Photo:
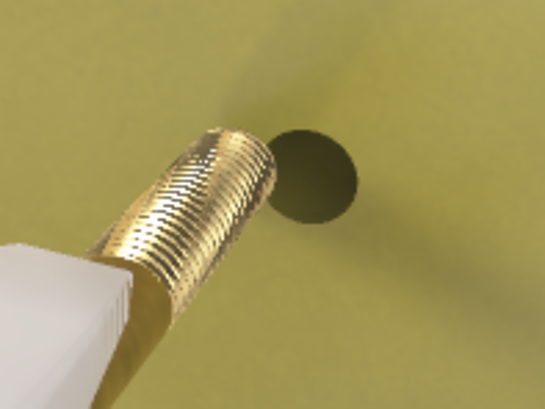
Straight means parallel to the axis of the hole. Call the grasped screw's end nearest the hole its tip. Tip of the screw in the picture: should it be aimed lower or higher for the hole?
lower
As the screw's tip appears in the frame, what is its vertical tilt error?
Tip tilted up
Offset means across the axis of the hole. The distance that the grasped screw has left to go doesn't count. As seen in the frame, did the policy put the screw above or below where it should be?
Above
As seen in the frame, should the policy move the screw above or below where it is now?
Below
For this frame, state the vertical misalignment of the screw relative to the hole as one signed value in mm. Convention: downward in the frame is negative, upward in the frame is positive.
+1.3 mm
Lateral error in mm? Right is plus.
-4.4 mm
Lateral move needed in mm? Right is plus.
4.4 mm
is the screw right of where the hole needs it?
no
